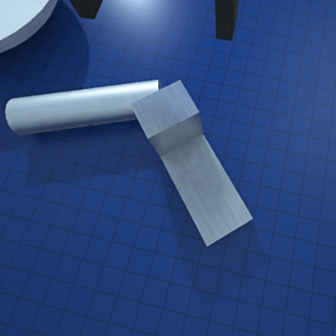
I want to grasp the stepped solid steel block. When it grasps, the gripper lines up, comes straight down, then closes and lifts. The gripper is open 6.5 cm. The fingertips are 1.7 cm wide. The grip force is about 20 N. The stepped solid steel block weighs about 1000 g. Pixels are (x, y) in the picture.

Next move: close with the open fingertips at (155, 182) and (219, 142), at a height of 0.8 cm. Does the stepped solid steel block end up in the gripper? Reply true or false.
true
